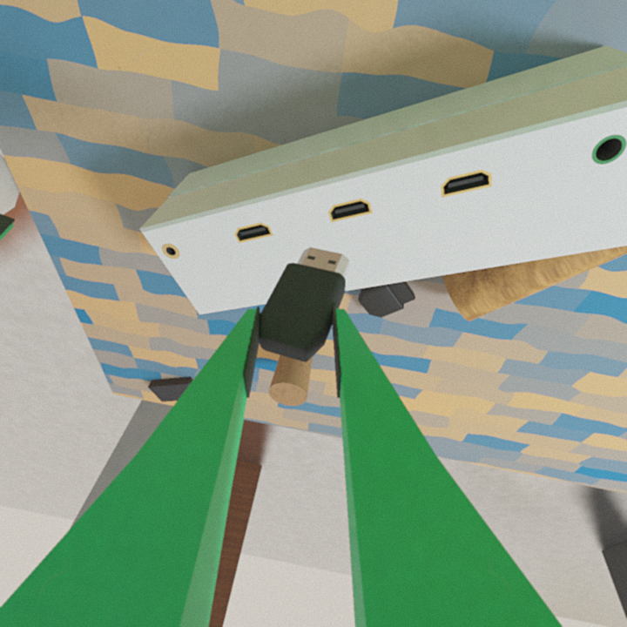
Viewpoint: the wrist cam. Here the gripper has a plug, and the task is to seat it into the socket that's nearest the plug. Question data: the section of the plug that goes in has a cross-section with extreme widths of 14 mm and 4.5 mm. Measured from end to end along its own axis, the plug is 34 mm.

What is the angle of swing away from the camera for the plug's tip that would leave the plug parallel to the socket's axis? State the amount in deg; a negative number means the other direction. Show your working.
Tip at [326, 255]
30 mm back along its center line: [288, 337]
If it were straight, that would be at [312, 328]
The difference has a component of 17.3 px away from the camera
At about 2.82 px/mm, that's 17.3 / 2.82 = 6.1 mm
Its rear end leans asin(6.1 / 30) = 12° that way, so its tip points towards the camera
Final answer: 12
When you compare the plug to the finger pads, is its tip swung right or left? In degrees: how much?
Right, 20°
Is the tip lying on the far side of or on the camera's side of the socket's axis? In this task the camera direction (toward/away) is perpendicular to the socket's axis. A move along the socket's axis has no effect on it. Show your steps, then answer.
Tip at [326, 255], socket at [349, 209]
Gap along the axis ≈ 39.0 mm
Pushed straight in, it lands at [338, 195]
Its miss has a component of 12.5 px towards the camera
Scale that way ≈ 2.5 px/mm
Offset = 12.5 / 2.5 = 5.0 mm
Final answer: Camera's side
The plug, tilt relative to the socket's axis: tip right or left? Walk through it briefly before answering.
Tip at [326, 255]
30 mm back along its center line: [288, 337]
If it were straight, that would be at [312, 328]
The difference has a component of 22.7 px left
At about 4.14 px/mm, that's 22.7 / 4.14 = 5.5 mm
Its rear end leans asin(5.5 / 30) = 11° that way, so its tip points right
Final answer: Right
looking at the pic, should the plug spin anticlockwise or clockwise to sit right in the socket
anticlockwise
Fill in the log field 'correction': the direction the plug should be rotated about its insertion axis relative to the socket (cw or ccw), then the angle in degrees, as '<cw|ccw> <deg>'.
ccw 18
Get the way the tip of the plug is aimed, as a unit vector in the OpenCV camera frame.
[0.33, -0.77, 0.54]
